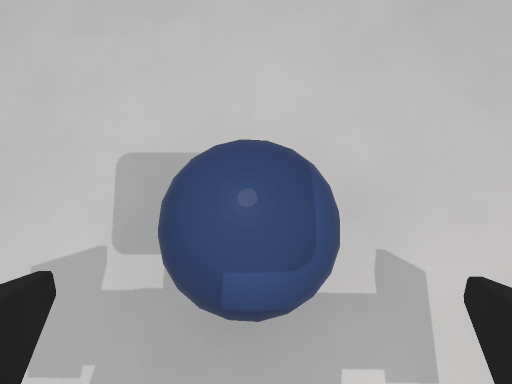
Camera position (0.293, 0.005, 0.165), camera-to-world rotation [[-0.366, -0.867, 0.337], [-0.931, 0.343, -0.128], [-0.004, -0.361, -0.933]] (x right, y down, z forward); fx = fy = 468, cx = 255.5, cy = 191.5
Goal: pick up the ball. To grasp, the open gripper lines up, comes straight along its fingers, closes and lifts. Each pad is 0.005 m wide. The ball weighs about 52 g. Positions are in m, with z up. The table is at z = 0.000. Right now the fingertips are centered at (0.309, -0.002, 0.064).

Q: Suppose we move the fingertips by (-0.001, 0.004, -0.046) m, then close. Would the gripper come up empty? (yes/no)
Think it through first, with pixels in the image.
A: Open fingertips: (102, 316) and (392, 320)
Their height above the table: 0.019 m
Way in: clear.
The fingers overlap it by 0.004 m from their tips.
They only catch its edge, so the first finger pushes it aside.
Answer: yes
